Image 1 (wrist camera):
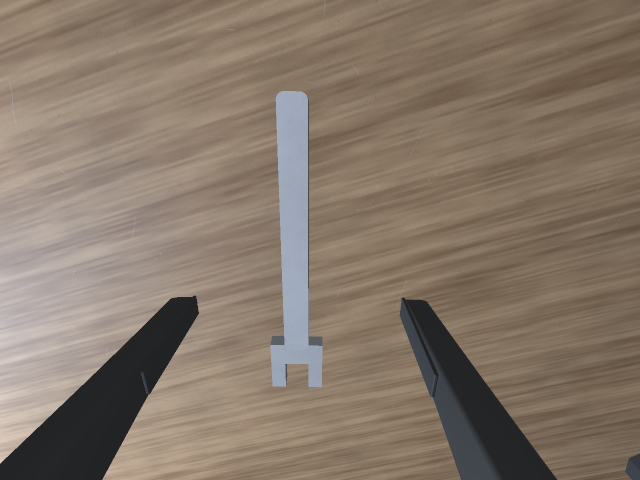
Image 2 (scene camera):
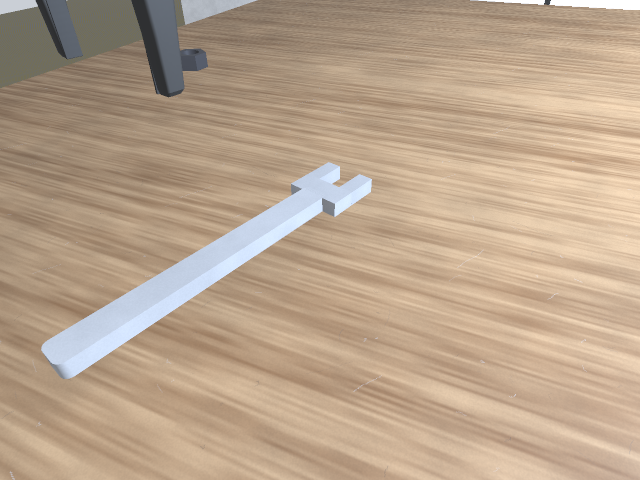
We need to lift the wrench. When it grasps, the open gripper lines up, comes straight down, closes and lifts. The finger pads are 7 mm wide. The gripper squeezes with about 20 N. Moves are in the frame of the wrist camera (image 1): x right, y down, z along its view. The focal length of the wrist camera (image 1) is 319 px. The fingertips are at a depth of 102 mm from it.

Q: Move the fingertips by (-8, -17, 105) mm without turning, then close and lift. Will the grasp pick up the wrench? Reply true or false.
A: true
